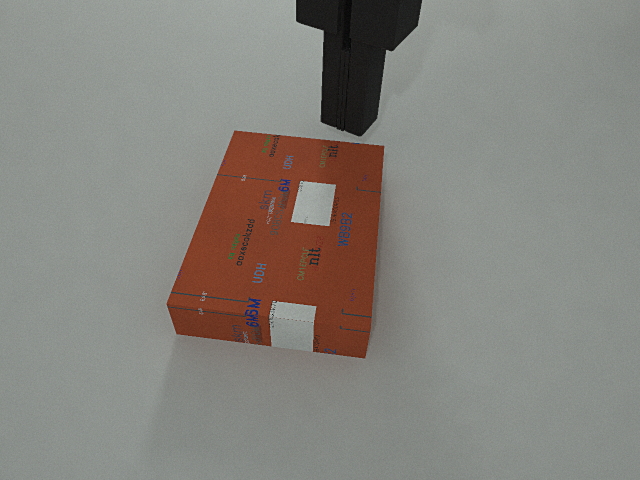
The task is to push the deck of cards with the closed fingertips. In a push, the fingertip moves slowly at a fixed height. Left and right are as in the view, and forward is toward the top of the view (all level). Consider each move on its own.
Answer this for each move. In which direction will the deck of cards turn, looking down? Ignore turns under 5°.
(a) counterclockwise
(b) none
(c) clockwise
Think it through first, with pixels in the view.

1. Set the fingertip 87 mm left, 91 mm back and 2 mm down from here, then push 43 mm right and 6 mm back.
Center of mass: (291, 230)
Path: (125, 264) to (239, 278)
Looking along the push, its line passes 29 mm right of the center of mass.
Pushing on the right turns it counterclockwise.
Answer: a

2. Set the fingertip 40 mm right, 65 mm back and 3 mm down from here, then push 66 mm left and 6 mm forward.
Center of mass: (291, 230)
Path: (450, 223) to (291, 211)
Looking along the push, its line passes 9 mm right of the center of mass.
Pushing on the right turns it counterclockwise.
Answer: a

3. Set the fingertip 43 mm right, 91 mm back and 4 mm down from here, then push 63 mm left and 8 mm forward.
Center of mass: (291, 230)
Path: (468, 274) to (303, 255)
Looking along the push, its line passes 13 mm left of the center of mass.
Pushing on the left turns it clockwise.
Answer: c

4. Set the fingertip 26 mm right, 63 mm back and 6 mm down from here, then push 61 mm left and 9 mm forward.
Center of mass: (291, 230)
Path: (415, 223) to (272, 204)
Looking along the push, its line passes 14 mm right of the center of mass.
Pushing on the right turns it counterclockwise.
Answer: a

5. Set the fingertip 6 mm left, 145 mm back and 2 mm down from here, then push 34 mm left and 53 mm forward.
Center of mass: (291, 230)
Path: (345, 404) to (250, 267)
Looking along the push, its line passes 24 mm left of the center of mass.
Pushing on the left turns it clockwise.
Answer: c

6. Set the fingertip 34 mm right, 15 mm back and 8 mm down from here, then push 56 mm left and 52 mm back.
Center of mass: (291, 230)
Path: (418, 154) to (301, 231)
Looking along the push, its line passes 1 mm left of the center of mass.
The fingertip meets that side 50° from head-on, so it slides along it, and the force ends up right of the center of mass.
That turns it counterclockwise.
Answer: a
